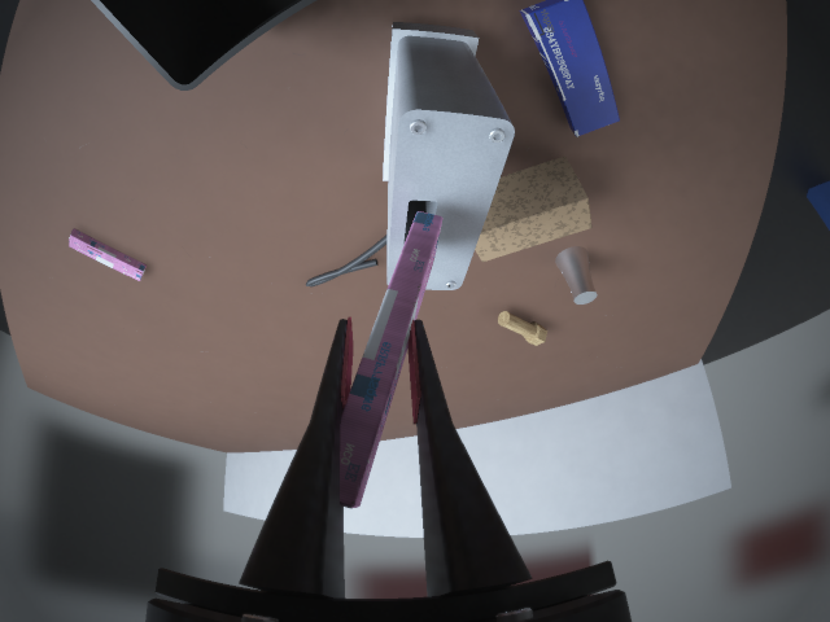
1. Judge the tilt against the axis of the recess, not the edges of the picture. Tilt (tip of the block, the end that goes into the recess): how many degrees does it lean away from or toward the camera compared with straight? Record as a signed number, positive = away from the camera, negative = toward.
4°
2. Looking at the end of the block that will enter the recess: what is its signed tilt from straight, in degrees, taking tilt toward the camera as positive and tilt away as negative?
-4°
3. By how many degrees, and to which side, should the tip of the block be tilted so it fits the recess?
17° to the left
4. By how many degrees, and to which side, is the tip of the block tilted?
17° to the right
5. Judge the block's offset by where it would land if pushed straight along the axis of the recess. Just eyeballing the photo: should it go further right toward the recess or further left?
It should go further left.
